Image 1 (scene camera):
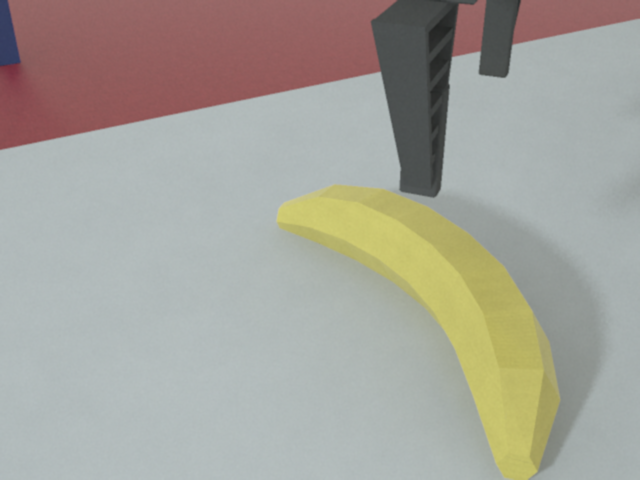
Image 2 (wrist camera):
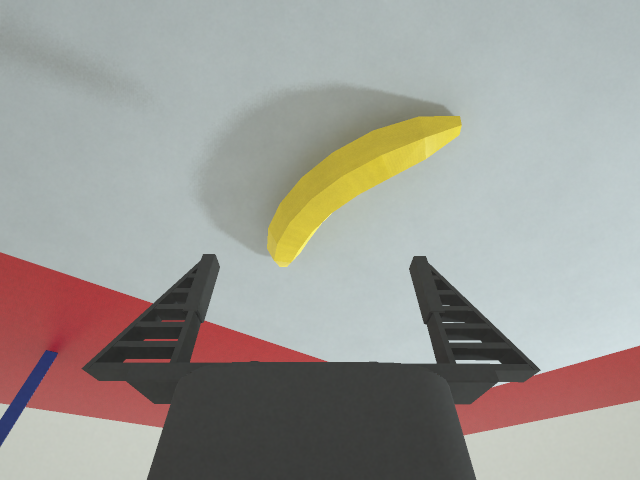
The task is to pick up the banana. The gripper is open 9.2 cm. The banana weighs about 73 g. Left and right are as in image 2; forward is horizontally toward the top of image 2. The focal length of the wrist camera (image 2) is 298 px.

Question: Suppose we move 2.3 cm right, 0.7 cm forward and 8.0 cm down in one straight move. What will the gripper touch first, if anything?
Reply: The table

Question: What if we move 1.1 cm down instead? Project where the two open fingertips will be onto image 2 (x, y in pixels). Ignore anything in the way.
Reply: (223, 244) and (406, 245)

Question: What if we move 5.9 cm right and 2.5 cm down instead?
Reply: (340, 224) and (510, 226)

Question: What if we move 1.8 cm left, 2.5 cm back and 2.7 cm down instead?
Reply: (208, 253) and (362, 255)

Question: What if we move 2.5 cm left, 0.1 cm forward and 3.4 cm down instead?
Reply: (187, 213) and (353, 215)

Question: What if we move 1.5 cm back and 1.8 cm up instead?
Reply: (217, 310) and (412, 311)

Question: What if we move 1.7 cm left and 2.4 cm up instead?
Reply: (163, 305) and (382, 306)

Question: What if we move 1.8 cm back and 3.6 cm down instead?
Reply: (239, 234) and (391, 236)
